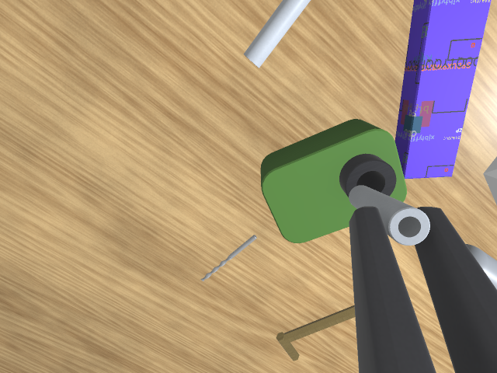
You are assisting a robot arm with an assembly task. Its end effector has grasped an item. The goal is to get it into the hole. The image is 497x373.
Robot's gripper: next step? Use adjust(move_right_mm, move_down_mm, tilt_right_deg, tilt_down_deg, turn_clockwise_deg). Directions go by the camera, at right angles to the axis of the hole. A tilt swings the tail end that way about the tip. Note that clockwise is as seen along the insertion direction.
adjust(6.3, -3.3, 7, 15, 0)

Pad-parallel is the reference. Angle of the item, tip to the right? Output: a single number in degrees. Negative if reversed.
7
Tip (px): [360, 196]
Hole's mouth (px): [370, 184]
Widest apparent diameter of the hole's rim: 30 px
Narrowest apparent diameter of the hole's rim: 25 px
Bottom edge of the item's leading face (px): [359, 208]
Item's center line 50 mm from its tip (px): [406, 225]
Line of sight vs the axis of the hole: 30°
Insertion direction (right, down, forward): [0.02, -0.39, 0.92]
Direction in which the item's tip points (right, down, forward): [0.13, -0.13, 0.98]
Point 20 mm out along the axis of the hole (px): [389, 202]
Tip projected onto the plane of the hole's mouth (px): [355, 190]
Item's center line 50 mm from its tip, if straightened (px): [421, 269]
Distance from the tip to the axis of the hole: 7.1 mm
